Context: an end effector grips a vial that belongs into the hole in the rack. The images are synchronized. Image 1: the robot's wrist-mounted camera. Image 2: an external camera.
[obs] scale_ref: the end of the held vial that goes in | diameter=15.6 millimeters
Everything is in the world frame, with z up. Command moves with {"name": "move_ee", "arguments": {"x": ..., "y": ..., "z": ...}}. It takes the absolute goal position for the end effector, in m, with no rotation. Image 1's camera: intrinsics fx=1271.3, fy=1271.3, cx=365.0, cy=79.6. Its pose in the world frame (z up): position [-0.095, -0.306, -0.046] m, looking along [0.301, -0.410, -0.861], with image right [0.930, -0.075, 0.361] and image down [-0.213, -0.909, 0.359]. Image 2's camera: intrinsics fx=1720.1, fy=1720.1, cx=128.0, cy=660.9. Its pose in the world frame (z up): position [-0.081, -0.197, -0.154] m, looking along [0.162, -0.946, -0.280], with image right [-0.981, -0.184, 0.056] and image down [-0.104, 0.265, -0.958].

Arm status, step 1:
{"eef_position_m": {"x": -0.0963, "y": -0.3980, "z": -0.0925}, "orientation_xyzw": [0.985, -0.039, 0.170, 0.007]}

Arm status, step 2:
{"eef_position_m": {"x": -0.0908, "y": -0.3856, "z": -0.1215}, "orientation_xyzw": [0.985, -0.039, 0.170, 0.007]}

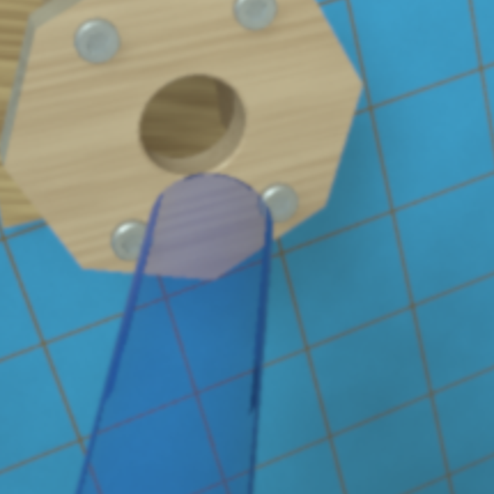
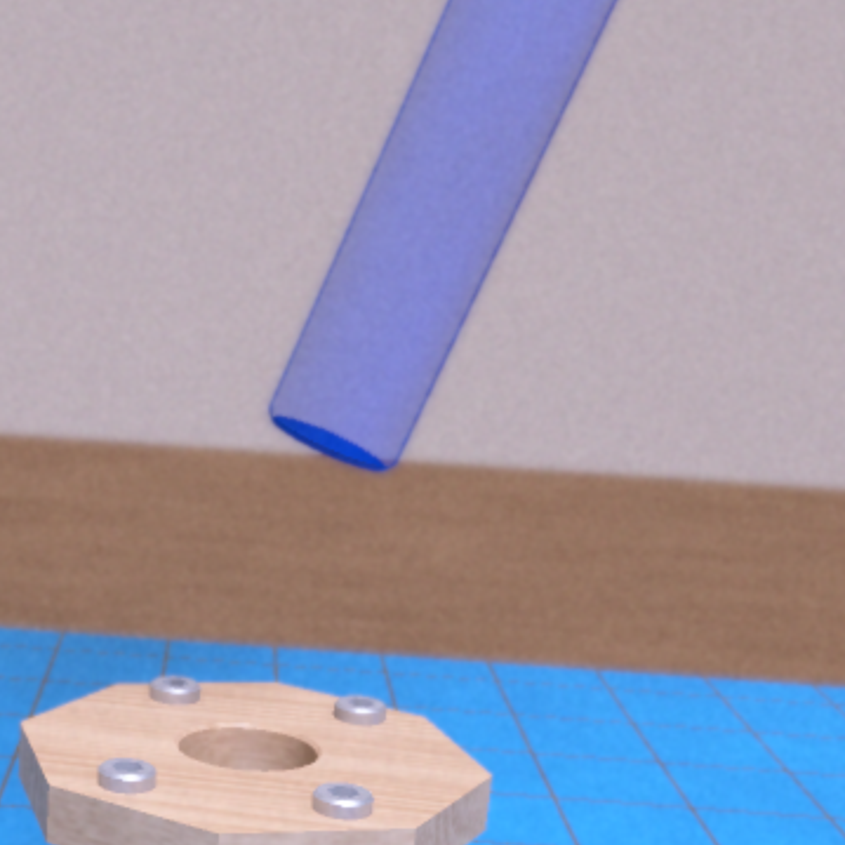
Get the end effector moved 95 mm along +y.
{"name": "move_ee", "arguments": {"x": -0.0908, "y": -0.2906, "z": -0.1215}}
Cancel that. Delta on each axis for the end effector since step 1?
{"x": 0.0055, "y": 0.0124, "z": -0.0290}
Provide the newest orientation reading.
[0.985, -0.039, 0.170, 0.007]
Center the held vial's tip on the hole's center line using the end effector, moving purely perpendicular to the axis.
{"name": "move_ee", "arguments": {"x": -0.0841, "y": -0.3900, "z": -0.1215}}
